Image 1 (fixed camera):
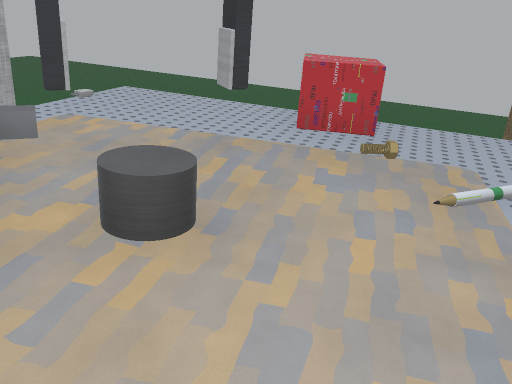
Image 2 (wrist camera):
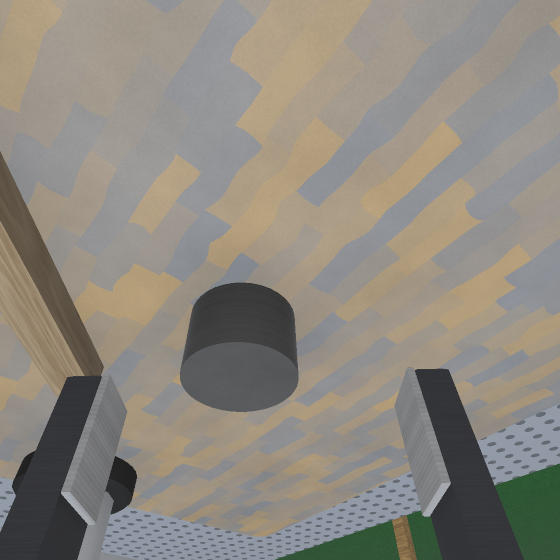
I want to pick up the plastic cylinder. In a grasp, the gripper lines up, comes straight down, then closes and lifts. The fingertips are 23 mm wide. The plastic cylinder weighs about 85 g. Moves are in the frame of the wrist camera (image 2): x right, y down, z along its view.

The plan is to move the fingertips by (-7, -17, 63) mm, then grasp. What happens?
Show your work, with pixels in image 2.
Open fingertips: (155, 323) and (349, 320)
Their height above the table: 13 mm
Way in: clear.
The fingers overlap it by 25 mm from their tips.
Width at the pads: 55 mm
Once gripped, the pads press on it about 5° from head-on.
Weight: about 85 g
Center of mass: (241, 348), 13 mm horizontally from the middle of where it's gripped
The pads can hold that.
Answer: It's held firmly, and lifts cleanly.

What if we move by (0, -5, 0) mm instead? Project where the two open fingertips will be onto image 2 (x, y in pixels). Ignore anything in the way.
(119, 377) and (399, 372)
